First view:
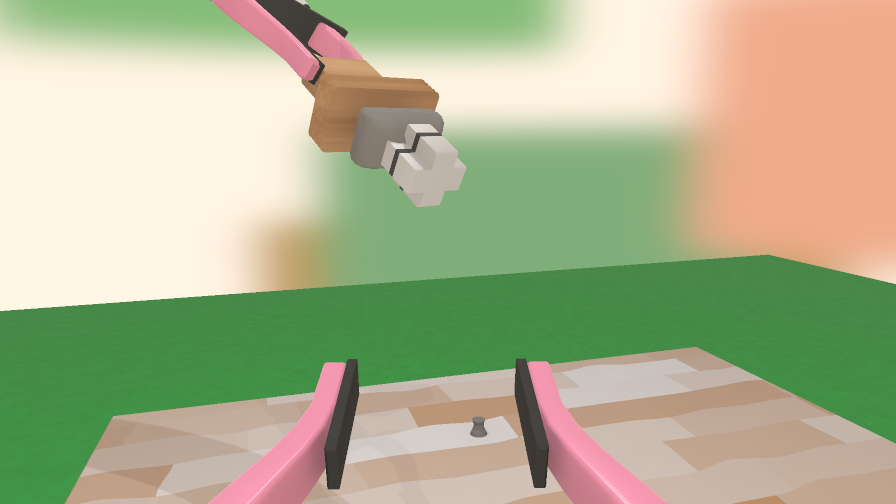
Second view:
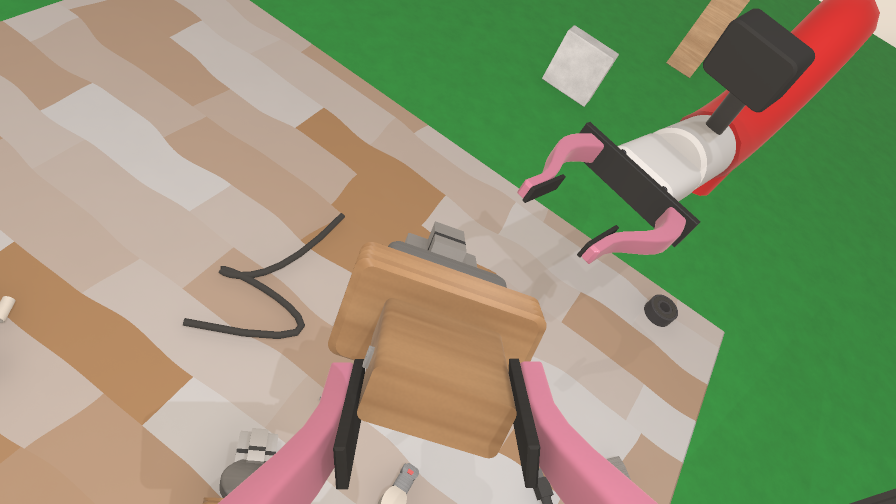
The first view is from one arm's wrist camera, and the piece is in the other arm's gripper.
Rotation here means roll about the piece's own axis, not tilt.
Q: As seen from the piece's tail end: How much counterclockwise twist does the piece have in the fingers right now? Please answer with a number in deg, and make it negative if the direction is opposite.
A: -20.6

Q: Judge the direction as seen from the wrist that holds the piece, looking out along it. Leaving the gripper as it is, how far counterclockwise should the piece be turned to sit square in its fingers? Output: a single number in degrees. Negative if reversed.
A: 20.6

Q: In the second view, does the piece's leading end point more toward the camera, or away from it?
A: away
